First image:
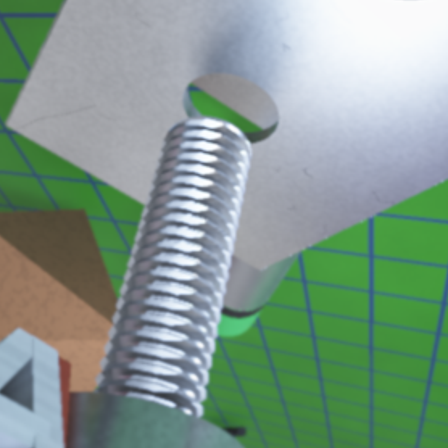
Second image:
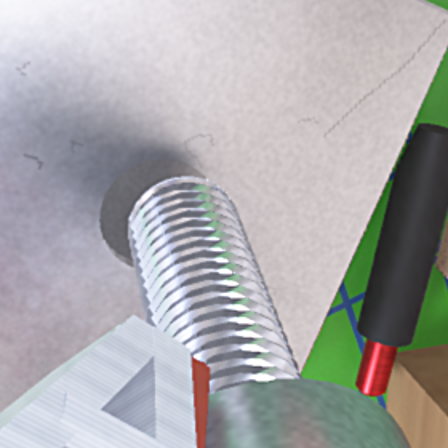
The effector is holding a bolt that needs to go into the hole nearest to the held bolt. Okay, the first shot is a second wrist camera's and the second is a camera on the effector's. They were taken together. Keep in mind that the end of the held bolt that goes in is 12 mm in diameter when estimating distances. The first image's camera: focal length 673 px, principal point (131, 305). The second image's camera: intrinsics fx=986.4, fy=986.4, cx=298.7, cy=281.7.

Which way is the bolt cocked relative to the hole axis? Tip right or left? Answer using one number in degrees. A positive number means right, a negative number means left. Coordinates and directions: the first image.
-5.9

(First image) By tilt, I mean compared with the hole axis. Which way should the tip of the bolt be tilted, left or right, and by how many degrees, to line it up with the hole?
Right, 5.9 degrees

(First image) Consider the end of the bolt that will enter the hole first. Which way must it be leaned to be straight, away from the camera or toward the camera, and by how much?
Toward the camera, 7.5°

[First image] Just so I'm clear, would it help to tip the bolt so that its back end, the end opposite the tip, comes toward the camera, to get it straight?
No

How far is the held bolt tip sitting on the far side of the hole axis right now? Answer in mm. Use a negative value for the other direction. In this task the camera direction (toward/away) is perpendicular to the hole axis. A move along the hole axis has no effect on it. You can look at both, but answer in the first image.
1.4

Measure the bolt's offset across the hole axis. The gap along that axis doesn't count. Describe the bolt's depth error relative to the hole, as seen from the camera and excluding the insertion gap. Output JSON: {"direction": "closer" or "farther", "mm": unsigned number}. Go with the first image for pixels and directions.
{"direction": "farther", "mm": 1.4}

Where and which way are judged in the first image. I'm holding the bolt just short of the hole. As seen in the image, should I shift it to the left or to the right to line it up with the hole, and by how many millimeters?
To the right, 1.1 mm

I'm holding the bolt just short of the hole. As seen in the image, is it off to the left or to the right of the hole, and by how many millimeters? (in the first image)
To the left, 1.1 mm
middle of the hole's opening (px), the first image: (229, 110)
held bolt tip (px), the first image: (207, 147)
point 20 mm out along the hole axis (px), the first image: (183, 233)
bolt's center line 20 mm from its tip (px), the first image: (178, 269)
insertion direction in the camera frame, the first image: [0.34, -0.87, 0.37]
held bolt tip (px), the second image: (183, 223)
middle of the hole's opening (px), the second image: (159, 216)
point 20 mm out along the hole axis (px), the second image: (208, 292)
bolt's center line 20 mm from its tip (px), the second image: (214, 331)
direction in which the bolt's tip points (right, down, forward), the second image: [-0.24, -0.54, 0.81]
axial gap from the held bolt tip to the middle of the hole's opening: 5.8 mm
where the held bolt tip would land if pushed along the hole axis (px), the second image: (170, 204)
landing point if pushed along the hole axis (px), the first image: (219, 114)

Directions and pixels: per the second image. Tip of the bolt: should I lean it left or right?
Left.

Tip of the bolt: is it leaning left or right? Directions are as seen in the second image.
Right.
